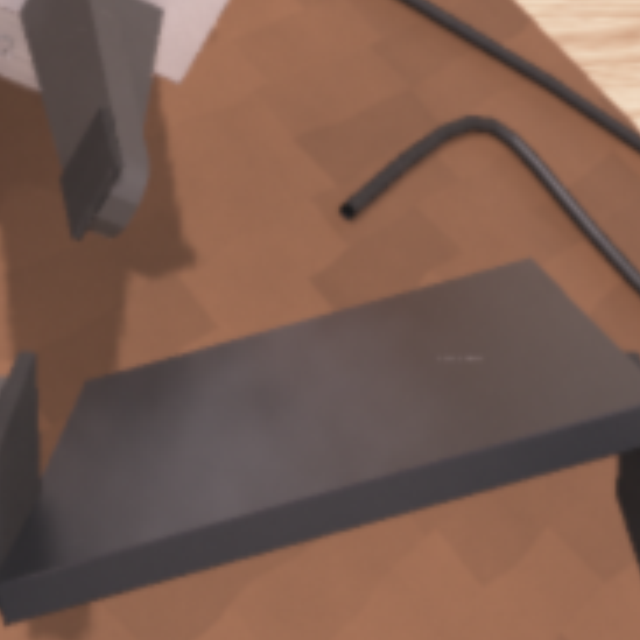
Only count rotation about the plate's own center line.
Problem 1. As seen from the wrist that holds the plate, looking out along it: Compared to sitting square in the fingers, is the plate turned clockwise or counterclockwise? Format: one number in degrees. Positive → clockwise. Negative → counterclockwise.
-15

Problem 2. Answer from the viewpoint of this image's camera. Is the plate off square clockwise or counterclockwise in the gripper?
counterclockwise
